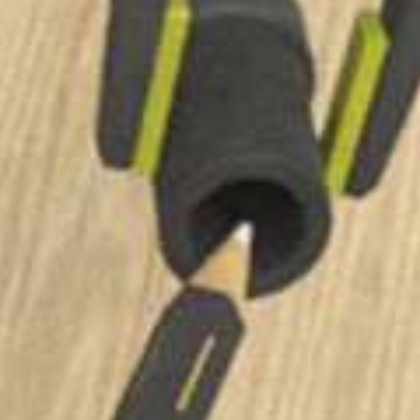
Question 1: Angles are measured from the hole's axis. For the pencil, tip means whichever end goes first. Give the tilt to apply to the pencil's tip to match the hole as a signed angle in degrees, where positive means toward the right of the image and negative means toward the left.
-20.9°
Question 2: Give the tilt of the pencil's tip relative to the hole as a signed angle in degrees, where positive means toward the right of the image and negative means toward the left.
+20.9°
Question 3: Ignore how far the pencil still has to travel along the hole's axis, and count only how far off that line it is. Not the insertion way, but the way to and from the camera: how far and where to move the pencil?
1.3 mm farther from the camera
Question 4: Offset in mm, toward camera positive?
1.3 mm
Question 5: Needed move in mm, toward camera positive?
-1.3 mm
